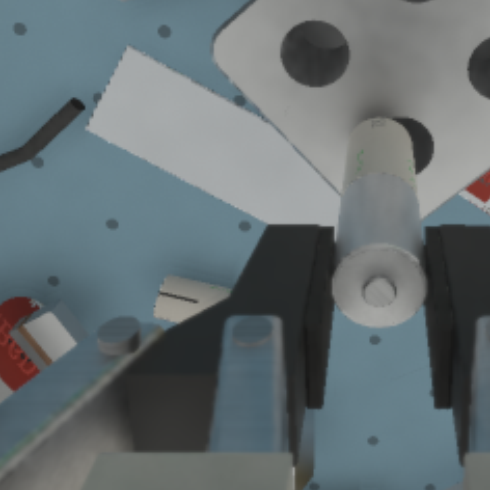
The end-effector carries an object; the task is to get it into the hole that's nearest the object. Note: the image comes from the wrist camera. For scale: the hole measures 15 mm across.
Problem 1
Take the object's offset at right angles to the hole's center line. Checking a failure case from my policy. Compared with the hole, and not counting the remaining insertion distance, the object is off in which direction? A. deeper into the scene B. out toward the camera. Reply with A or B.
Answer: B

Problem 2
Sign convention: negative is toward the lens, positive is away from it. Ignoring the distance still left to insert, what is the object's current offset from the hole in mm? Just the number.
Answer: -1.3

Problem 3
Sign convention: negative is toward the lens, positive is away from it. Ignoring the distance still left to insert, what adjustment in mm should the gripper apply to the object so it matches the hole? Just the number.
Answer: 1.3

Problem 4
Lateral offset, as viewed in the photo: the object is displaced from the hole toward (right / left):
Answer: Left

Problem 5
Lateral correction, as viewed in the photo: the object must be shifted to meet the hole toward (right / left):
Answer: Right
